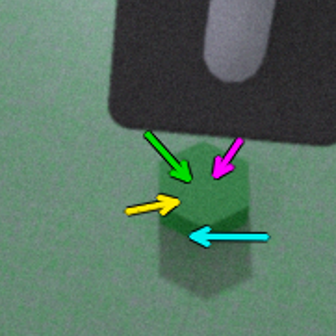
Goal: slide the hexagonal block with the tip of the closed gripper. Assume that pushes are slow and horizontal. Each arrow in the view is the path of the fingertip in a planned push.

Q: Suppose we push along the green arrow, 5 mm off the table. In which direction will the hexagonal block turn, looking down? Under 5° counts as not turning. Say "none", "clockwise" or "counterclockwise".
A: none
